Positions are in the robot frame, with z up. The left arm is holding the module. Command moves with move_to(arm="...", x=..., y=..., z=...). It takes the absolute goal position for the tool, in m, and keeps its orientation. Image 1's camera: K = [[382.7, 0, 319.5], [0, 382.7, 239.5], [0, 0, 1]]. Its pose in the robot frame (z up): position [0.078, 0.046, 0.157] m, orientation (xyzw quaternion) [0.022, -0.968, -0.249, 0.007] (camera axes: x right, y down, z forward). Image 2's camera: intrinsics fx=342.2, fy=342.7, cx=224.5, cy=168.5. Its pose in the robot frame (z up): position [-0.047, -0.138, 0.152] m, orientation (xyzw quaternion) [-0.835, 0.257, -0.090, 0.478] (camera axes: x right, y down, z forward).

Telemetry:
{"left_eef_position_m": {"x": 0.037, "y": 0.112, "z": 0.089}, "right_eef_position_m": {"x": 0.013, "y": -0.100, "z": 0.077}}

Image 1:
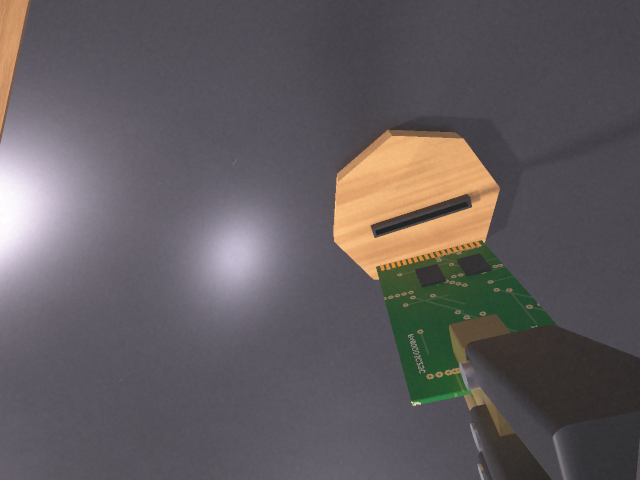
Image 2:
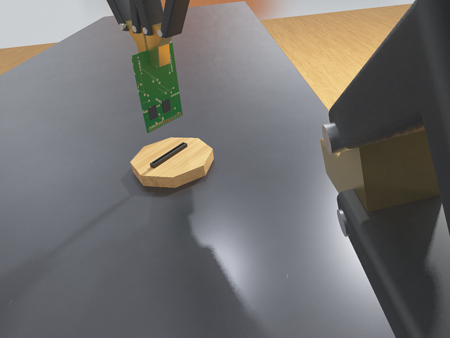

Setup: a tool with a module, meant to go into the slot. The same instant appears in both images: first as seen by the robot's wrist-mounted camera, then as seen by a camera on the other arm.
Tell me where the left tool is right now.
{"x": 0.037, "y": 0.112, "z": 0.089}
